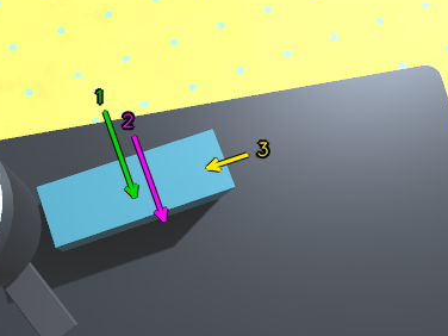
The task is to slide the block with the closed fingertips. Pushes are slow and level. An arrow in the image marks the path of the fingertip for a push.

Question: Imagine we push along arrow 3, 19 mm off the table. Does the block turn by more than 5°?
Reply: No.
